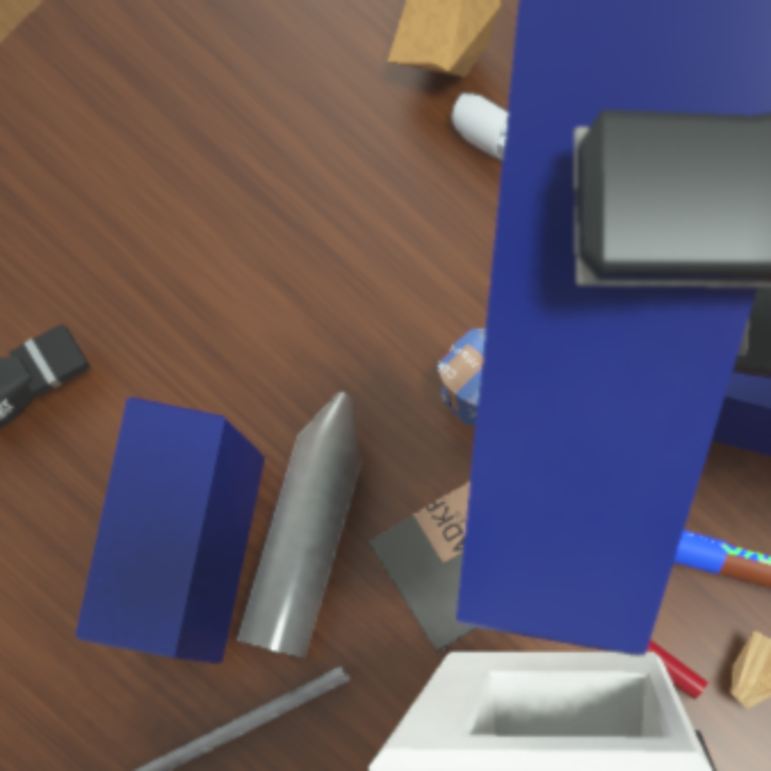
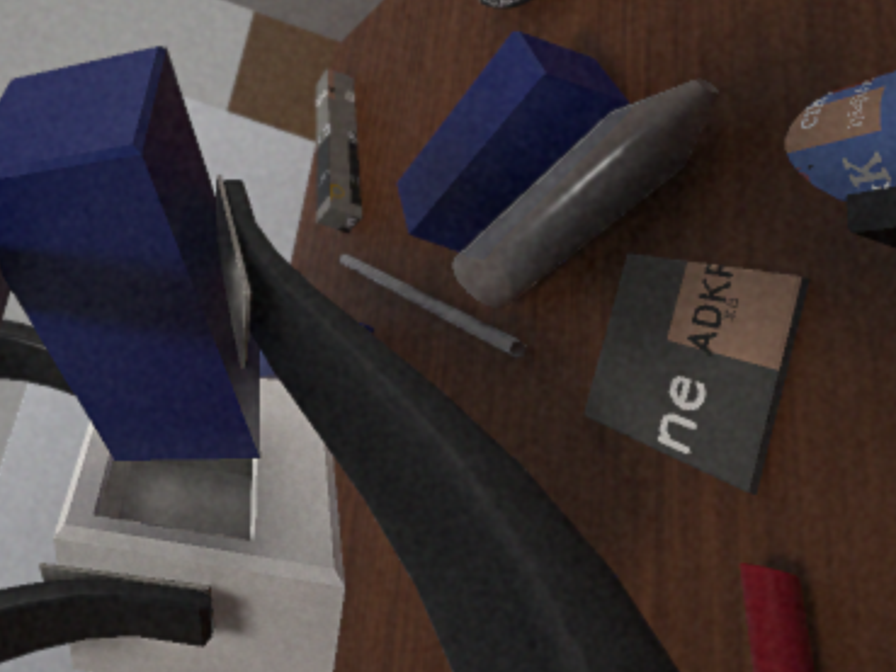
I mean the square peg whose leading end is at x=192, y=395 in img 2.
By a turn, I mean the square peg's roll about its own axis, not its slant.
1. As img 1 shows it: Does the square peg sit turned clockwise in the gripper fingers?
Yes
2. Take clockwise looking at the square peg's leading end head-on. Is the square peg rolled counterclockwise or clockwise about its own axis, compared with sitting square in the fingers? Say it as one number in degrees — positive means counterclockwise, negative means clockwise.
9
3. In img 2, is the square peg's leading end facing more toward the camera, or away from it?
Away
